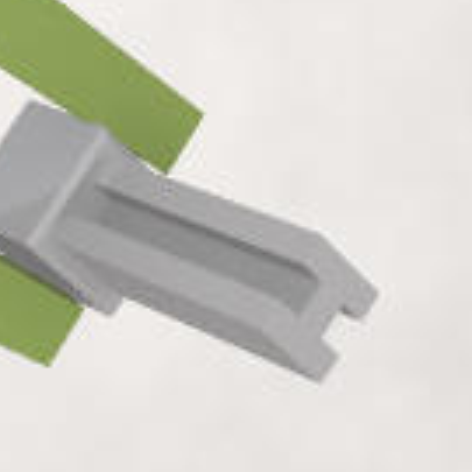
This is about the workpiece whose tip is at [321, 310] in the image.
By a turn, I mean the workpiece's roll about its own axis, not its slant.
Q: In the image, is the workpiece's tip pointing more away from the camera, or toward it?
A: Toward
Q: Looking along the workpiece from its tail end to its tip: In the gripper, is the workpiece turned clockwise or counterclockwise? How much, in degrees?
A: 8° counterclockwise
